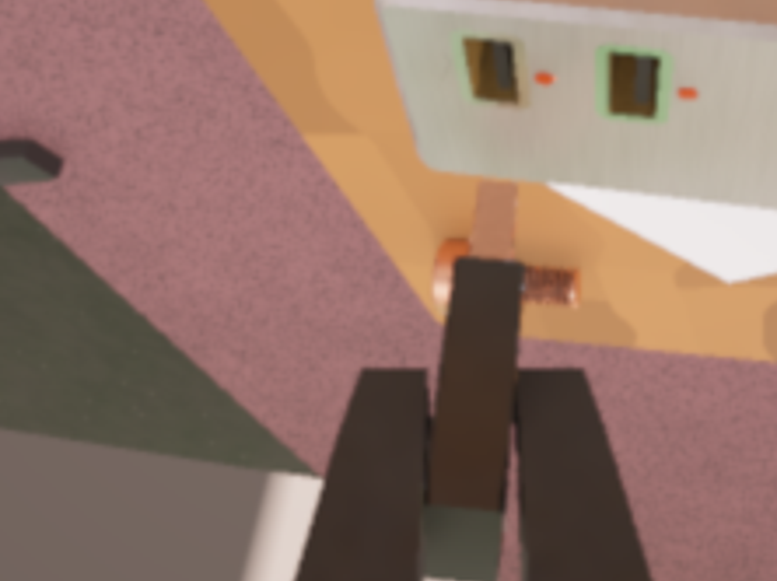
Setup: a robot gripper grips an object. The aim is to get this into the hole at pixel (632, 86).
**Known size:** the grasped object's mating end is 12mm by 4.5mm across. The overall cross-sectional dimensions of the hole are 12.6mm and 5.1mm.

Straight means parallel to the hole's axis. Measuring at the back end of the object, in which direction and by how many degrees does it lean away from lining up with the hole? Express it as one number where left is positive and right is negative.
-4°
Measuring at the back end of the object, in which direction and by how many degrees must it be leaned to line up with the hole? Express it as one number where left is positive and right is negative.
+4°
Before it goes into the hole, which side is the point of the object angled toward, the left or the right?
It's angled toward the left.
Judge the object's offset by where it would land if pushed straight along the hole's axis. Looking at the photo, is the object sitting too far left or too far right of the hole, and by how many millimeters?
Too far left, 12.2 mm
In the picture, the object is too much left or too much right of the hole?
Too much left
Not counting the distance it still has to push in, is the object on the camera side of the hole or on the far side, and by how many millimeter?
On the far side, 24.0 mm.
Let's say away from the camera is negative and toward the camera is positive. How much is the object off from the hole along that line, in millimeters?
-24.0 mm
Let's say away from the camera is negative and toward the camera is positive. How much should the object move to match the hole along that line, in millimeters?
+24.0 mm
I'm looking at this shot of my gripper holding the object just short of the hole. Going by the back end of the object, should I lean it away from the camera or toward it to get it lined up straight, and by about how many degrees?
Away from the camera, 17°
